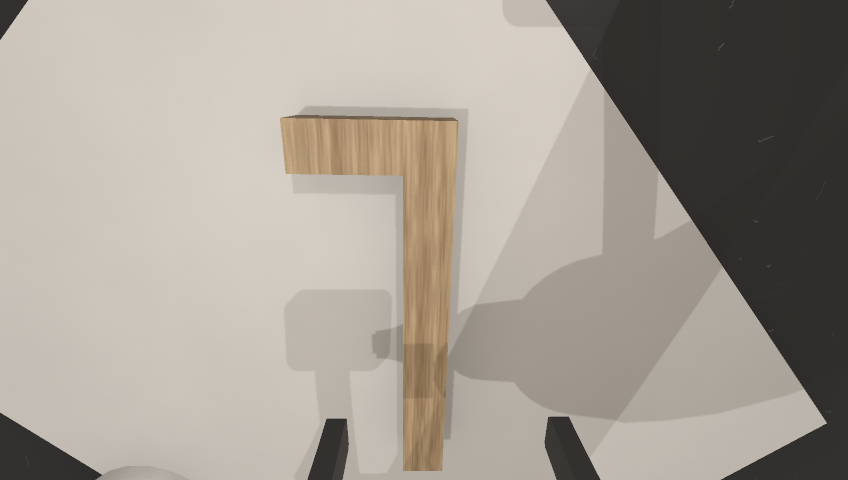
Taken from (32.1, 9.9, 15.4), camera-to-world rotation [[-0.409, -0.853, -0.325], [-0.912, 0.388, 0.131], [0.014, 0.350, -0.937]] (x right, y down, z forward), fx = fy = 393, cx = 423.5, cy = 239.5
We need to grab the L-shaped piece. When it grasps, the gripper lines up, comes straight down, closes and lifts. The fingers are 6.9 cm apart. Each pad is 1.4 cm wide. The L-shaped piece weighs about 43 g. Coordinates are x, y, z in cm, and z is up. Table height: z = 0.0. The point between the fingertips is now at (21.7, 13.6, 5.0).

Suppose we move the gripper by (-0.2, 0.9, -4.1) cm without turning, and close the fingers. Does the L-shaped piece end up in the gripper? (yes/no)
yes

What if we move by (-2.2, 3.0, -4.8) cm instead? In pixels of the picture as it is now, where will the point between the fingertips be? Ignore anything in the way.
(402, 402)

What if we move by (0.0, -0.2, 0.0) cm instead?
(451, 428)

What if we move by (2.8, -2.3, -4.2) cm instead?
(464, 284)
